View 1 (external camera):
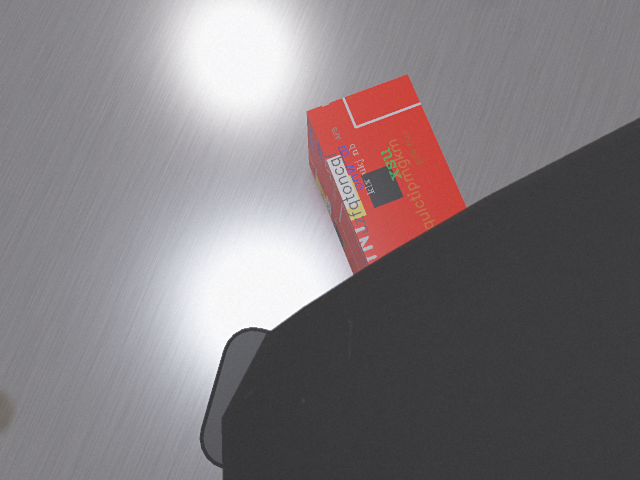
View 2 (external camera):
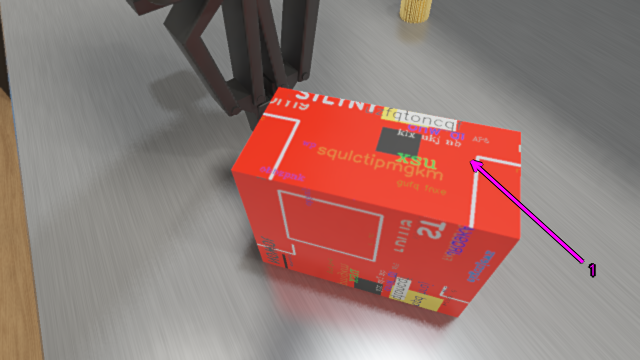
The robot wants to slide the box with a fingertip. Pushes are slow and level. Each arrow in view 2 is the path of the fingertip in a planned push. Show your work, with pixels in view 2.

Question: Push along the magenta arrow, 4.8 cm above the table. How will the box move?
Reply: Center of mass: [371, 206]
Path: [582, 261] to [472, 162]
Looking along the push, its line passes 5.1 cm right of the center of mass.
Pushing on the right turns it counterclockwise.
Answer: It slides, and turns counterclockwise by about 25° (seen from above).
